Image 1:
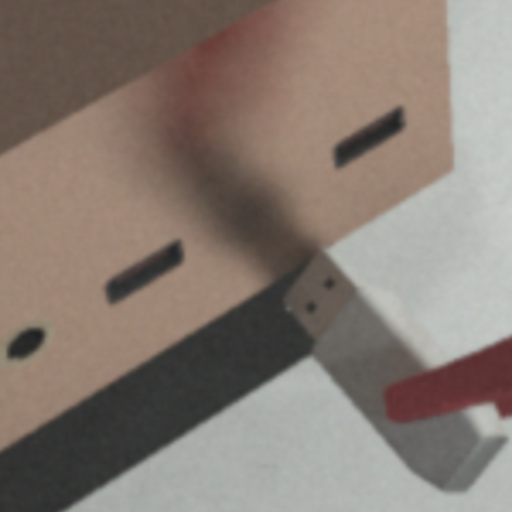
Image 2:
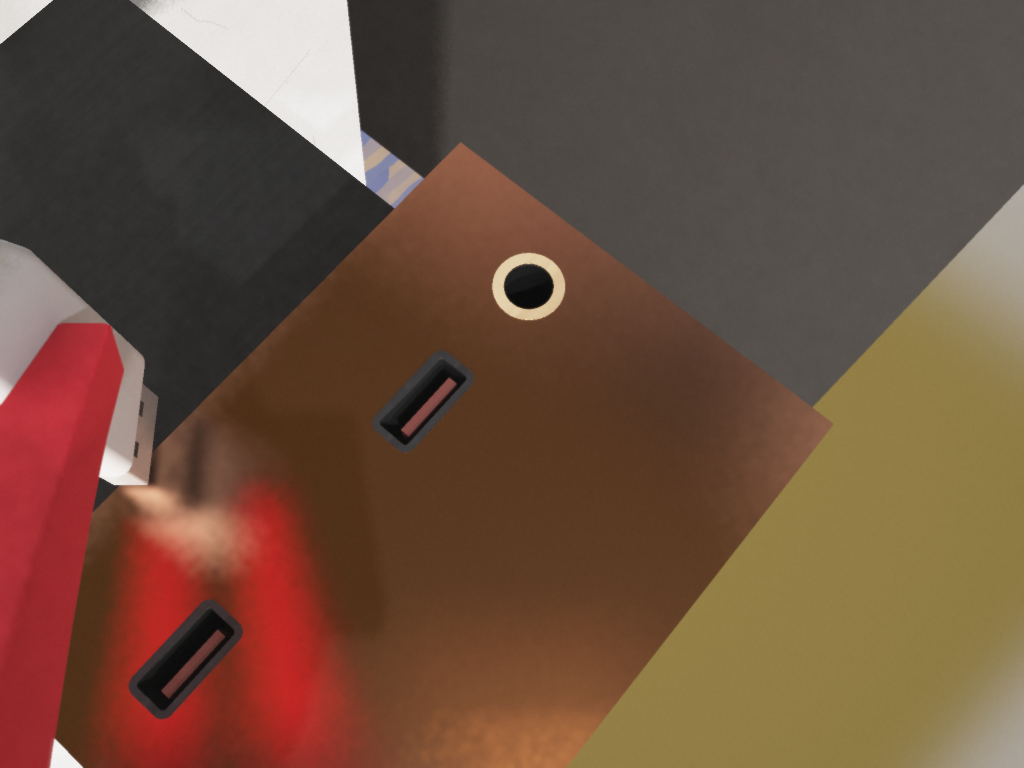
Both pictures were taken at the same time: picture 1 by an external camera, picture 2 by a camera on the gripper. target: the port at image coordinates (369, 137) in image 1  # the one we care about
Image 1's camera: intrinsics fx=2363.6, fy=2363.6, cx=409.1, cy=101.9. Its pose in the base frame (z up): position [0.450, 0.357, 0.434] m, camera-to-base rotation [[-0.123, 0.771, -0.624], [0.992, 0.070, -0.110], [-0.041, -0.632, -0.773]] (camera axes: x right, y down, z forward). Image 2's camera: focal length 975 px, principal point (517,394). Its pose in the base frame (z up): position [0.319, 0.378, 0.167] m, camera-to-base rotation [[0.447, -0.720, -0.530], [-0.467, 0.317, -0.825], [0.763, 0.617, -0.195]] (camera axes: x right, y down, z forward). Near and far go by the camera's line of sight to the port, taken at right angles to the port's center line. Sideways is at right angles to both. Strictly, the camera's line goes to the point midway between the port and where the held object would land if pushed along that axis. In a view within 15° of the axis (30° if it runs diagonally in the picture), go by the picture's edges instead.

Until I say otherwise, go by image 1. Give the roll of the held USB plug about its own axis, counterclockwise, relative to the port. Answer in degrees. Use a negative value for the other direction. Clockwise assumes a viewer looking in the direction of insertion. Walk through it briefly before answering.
Across its tip, its midline runs from (288,301) to (329,247)
Matched to the port, that would run from (279,293) to (337,257)
So it's rolled about 40° counterclockwise
So: 40
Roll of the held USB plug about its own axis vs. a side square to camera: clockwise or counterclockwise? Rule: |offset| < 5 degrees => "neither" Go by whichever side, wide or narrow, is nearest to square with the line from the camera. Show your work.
Across its tip, its midline runs from (288,301) to (329,247)
Square to the camera, that would run from (281,298) to (335,251)
So it's rolled about 21° counterclockwise
So: counterclockwise
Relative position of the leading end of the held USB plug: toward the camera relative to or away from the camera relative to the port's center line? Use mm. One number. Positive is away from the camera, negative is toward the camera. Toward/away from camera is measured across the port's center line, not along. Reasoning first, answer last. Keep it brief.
Image 1: tip at (308,275), port at (369,137)
Image 2: tip at (136,440), port at (186,658)
Let g be the gap along the axis, d the offset away from image 1's camera, and s the offset to the right in image 1
s ≈ -22.8 mm
In image 1 it looks 9.7 mm out along the axis: 0.85 g + 0.53 d + 0.02 s = 9.7
In image 2 it looks 12.2 mm out along the axis: 0.31 g + 0.93 d + 0.19 s = 12.2
Solving: g = 1.1 mm, d = 17.4 mm
So: 17.4
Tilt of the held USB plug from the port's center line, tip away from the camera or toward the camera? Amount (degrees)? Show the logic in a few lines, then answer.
If it were straight, the held USB plug would be seen about 60° from end-on
It's seen about 60° from end-on
Its tail end leans 60 - 60 = 0°
So: 0 degrees
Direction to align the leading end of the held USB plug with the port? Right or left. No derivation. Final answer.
right
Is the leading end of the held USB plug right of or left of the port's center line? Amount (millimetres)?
left, 22.8 mm
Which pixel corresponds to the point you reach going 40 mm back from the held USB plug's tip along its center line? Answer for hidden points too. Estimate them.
(451,437)
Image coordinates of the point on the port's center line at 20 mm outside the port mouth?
(443,215)
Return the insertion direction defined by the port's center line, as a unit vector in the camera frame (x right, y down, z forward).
[-0.59, -0.61, 0.53]
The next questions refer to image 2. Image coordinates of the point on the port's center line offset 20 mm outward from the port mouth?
(123,649)
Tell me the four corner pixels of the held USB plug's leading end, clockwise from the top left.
(125,396), (159,396), (148,485), (113,485)
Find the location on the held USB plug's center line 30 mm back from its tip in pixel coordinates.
(25,362)
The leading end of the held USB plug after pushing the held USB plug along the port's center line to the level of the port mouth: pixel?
(139,442)
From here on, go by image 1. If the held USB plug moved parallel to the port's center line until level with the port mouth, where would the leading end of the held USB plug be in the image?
(304,270)
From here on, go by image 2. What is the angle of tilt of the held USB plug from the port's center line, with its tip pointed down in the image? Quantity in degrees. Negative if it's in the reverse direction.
0
